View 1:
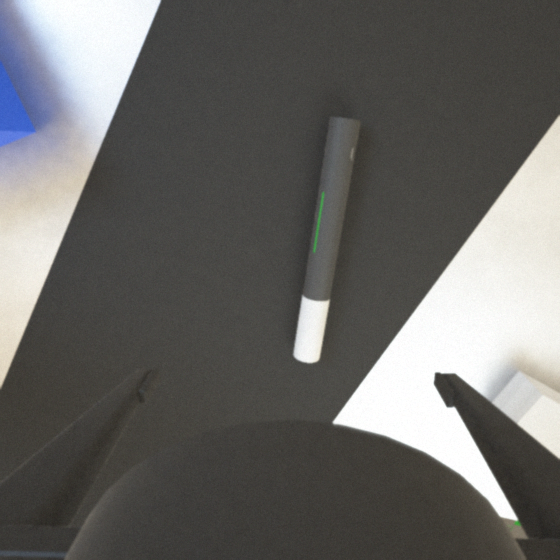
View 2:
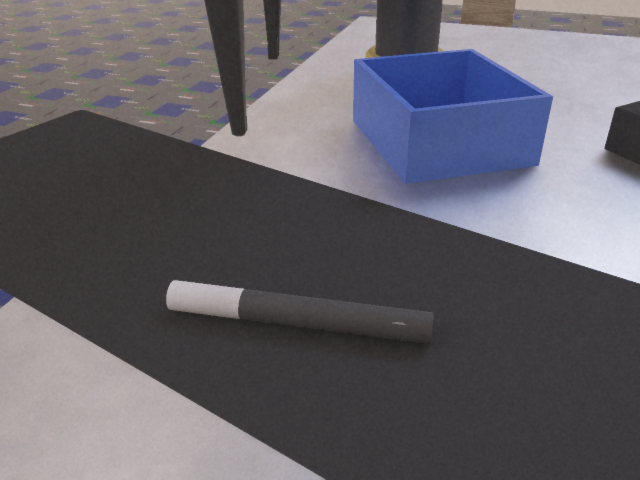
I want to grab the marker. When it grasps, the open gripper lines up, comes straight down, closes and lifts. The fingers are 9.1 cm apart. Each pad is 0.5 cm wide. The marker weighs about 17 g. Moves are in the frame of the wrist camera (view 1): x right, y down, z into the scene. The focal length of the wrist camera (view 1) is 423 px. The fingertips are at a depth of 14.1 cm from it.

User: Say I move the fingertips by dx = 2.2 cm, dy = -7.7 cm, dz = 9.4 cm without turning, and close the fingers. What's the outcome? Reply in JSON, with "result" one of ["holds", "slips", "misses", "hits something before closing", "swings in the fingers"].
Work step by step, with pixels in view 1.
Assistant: Open fingertips: (247, 198) and (411, 198)
Their height above the table: 0.8 cm
Way in: clear.
The fingers overlap it by 0.8 cm from their tips.
Width at the pads: 1.6 cm
Once gripped, the pads press on it about 10° from head-on.
Weight: about 17 g
Center of mass: (324, 248), 2.9 cm horizontally from the middle of where it's gripped
The pads can hold that.
Answer: {"result": "holds"}

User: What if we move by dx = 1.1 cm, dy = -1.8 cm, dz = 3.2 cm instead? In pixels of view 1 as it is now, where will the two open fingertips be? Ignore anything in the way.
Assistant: (208, 312) and (431, 314)

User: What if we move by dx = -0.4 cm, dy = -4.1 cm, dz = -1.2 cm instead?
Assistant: (135, 251) and (434, 251)
